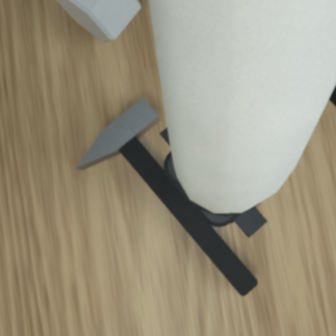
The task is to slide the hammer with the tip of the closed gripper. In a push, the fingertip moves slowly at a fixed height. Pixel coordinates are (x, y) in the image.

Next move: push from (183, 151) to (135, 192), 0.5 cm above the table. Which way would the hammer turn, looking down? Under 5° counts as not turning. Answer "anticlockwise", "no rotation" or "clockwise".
clockwise
